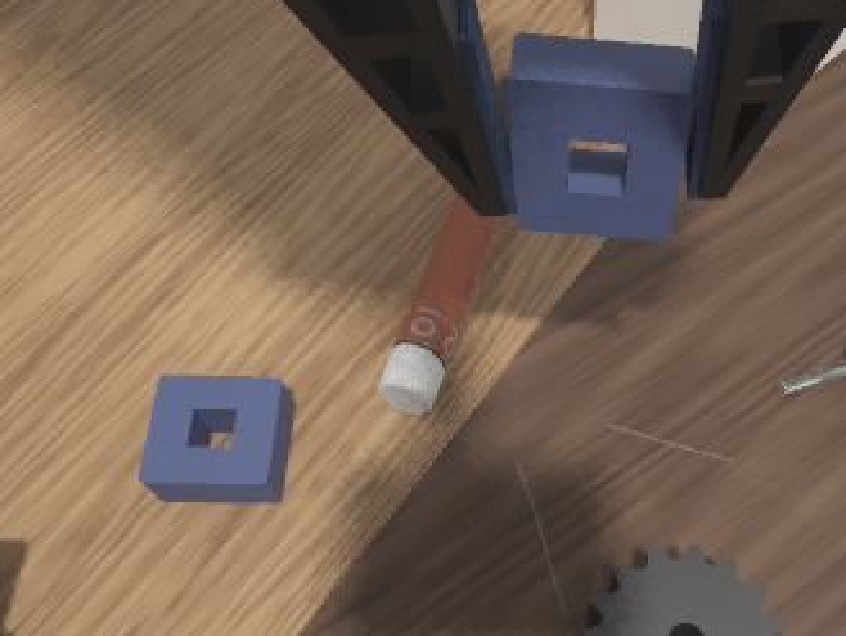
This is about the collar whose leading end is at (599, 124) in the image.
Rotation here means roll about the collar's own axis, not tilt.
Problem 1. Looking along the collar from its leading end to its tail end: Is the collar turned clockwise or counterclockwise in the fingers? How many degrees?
6.4° counterclockwise
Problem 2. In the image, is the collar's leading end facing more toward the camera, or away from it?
away
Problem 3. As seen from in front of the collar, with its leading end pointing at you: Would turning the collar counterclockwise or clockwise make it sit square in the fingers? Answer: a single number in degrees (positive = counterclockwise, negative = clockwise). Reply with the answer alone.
-6.4
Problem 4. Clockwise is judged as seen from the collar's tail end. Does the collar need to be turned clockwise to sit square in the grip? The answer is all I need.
no
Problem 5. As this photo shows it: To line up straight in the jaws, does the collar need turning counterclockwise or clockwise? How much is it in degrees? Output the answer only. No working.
6.4° counterclockwise
